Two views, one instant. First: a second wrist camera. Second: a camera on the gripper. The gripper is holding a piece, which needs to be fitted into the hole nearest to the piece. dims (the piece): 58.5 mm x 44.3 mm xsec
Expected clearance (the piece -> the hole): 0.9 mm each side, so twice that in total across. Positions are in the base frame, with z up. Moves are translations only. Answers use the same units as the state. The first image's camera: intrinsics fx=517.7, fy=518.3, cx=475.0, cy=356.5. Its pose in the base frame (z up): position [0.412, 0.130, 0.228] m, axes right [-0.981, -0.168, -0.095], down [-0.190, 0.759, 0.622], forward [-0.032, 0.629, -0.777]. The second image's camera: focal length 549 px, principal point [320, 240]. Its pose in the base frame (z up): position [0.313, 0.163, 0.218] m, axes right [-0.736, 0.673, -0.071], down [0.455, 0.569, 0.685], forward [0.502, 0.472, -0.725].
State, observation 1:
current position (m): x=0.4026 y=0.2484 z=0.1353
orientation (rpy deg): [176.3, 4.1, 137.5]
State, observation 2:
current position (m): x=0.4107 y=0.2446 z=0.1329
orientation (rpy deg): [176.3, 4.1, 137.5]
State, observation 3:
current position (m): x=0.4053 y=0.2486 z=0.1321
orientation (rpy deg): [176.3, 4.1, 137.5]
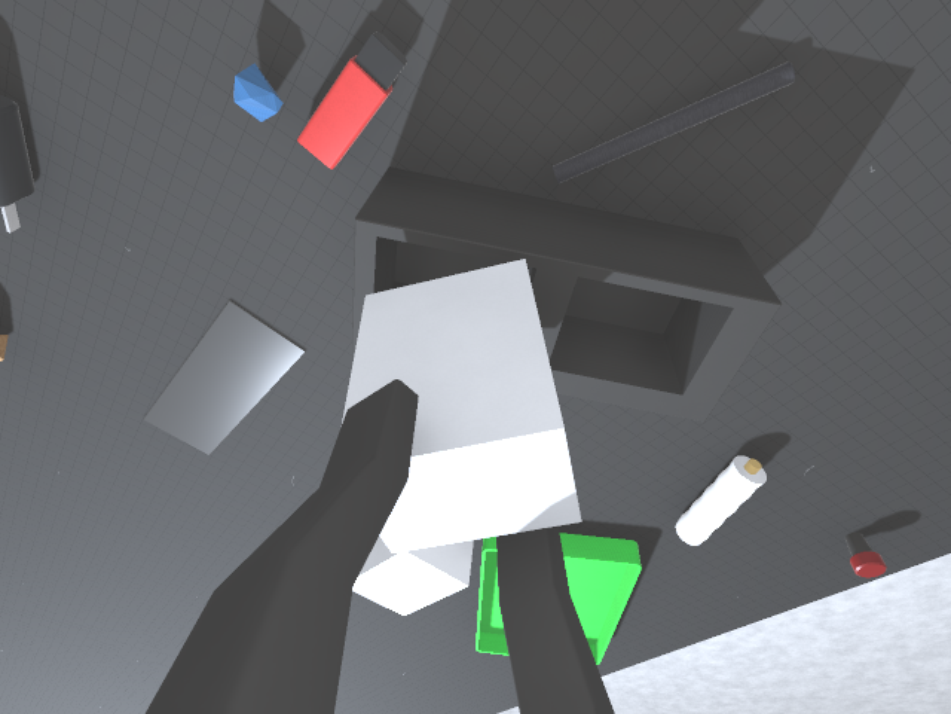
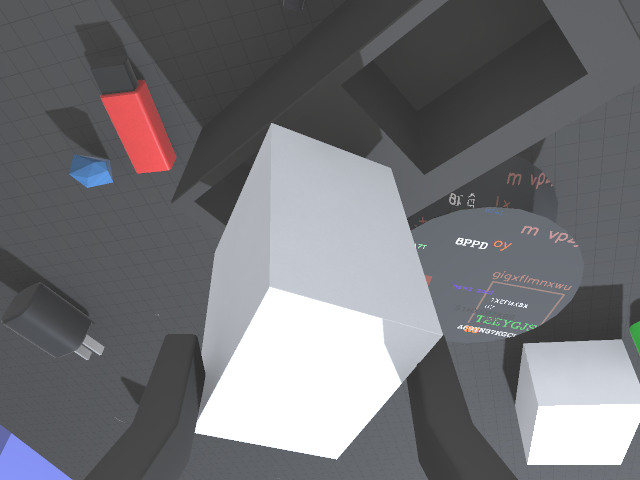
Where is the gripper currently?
x=0.4053 y=0.2486 z=0.1321
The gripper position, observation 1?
x=0.4026 y=0.2484 z=0.1353
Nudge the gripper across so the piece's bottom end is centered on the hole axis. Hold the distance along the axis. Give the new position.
x=0.4112 y=0.2481 z=0.1321
